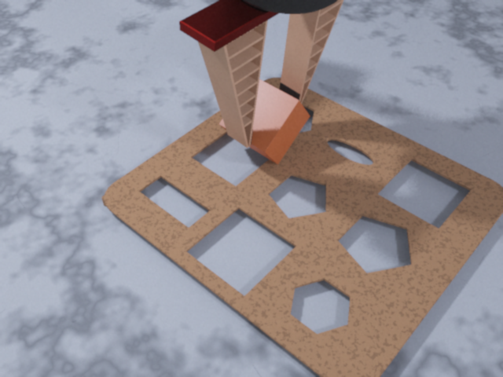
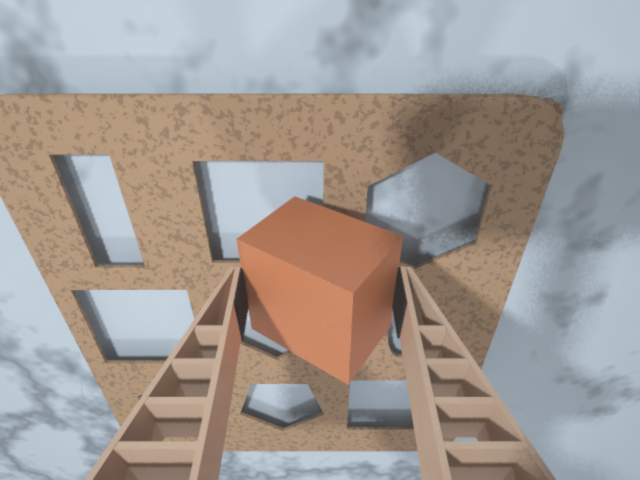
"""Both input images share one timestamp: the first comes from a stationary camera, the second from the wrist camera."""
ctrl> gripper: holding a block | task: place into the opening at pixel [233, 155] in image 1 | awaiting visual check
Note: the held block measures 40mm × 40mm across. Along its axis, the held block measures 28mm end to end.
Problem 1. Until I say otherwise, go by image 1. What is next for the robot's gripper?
Swing the block's rear end 20 deg right and 29 deg to the far side, pivoting on its leading end. Move the block 26.4 mm left and 14.8 mm to the near side. Then guide it straight in.

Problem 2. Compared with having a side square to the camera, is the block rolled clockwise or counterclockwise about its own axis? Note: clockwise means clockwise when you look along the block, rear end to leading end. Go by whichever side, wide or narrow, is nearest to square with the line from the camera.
Counterclockwise
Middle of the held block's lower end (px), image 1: (271, 127)
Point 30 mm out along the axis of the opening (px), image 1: (232, 122)
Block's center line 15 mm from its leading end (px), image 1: (264, 119)
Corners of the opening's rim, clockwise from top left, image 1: (190, 156), (231, 127), (276, 153), (235, 186)
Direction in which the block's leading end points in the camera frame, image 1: [0.35, 0.25, 0.90]
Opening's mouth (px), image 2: (263, 216)
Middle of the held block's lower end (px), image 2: (343, 262)
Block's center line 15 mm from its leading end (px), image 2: (319, 288)
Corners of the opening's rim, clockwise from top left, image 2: (192, 161), (323, 161), (322, 263), (212, 263)
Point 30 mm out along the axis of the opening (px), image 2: (252, 271)
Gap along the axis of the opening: 13.3 mm
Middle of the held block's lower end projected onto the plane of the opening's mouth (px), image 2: (342, 239)
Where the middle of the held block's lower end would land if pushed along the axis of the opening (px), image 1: (270, 141)

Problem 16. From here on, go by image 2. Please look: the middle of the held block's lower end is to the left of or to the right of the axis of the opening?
Right

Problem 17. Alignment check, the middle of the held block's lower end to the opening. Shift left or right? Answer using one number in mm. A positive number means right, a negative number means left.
-29.1
